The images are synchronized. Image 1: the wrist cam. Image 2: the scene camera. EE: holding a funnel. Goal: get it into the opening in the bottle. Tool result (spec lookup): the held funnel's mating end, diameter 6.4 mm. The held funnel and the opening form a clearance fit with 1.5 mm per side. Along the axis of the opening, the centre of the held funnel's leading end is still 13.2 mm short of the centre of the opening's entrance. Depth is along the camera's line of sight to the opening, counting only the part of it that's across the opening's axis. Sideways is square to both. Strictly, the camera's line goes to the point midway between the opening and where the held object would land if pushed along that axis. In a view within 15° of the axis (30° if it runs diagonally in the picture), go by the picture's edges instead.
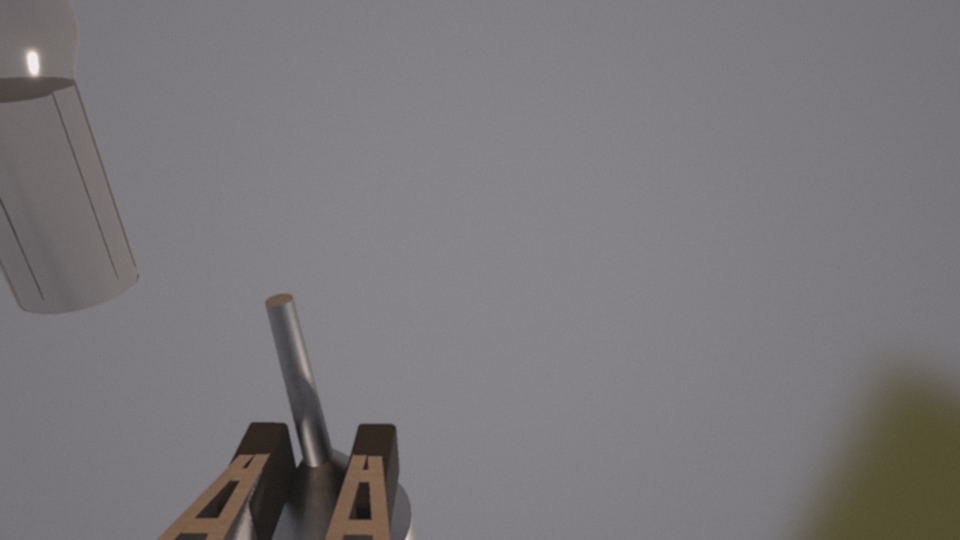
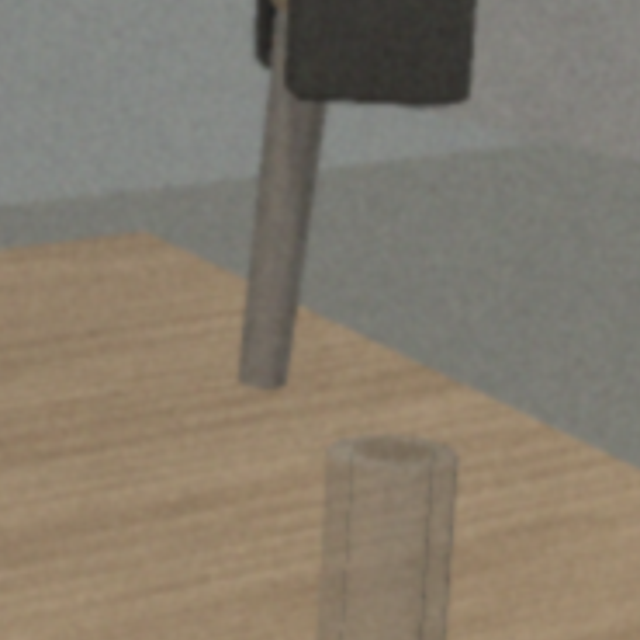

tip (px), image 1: [279, 299]
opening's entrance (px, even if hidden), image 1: [81, 287]
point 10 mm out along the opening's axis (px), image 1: [103, 343]
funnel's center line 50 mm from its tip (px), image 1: [327, 492]
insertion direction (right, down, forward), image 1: [0.02, -0.88, -0.48]
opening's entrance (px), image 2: [393, 450]
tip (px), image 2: [262, 381]
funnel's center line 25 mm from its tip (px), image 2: [291, 147]
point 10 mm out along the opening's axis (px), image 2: [398, 365]
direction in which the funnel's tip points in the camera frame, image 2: [-0.16, 0.96, 0.23]
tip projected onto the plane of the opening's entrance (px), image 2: [255, 503]
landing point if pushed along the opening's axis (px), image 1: [267, 236]

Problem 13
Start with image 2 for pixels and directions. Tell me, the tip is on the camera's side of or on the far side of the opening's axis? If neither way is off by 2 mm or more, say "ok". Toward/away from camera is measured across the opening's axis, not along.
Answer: camera's side

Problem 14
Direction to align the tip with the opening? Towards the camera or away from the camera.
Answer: away

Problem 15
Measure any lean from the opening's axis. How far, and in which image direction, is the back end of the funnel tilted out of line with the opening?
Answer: 4° to the right

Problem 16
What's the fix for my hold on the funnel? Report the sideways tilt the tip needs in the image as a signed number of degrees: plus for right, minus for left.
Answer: 4°

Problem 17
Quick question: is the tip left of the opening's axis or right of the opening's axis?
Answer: left

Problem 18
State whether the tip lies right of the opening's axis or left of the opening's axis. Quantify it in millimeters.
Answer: left, 14.6 mm

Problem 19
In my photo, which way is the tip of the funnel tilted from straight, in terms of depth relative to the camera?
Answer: Away from the camera
